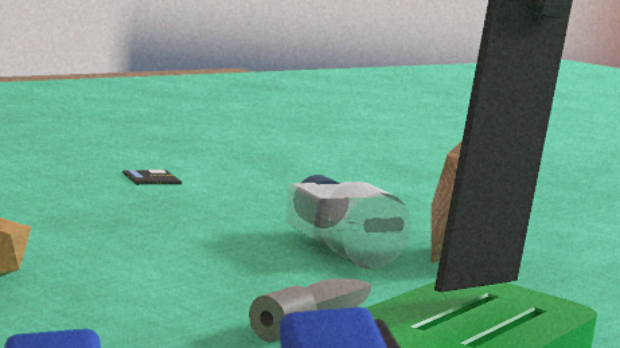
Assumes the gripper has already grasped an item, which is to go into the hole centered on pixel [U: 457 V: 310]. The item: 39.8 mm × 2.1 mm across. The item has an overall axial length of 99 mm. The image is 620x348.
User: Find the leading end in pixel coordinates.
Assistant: (477, 285)

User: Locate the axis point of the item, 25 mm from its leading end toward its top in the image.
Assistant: (495, 191)

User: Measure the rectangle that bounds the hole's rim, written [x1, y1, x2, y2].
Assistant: [413, 294, 496, 329]

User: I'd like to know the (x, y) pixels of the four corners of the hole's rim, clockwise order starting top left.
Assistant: (413, 326), (488, 294), (496, 296), (422, 329)

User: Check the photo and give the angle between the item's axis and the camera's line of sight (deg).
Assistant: 79

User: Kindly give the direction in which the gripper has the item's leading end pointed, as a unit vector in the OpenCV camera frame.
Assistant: [-0.15, 0.98, 0.14]

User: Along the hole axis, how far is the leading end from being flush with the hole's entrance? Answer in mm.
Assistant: 6 mm

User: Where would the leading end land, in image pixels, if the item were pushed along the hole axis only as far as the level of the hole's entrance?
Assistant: (474, 308)

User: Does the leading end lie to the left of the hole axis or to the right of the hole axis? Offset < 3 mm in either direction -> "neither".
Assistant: Right

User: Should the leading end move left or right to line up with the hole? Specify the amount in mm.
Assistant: 4 mm left

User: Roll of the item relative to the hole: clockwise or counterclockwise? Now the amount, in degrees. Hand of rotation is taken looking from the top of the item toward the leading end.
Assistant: 3° clockwise

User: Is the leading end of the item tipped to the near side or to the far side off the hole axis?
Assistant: Near side

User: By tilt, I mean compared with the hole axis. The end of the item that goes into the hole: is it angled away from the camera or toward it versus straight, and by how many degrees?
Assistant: Toward the camera, 6°

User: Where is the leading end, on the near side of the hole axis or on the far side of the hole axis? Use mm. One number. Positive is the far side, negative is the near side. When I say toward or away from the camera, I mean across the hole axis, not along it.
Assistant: +4

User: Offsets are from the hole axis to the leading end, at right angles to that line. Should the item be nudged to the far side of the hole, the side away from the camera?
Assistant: No
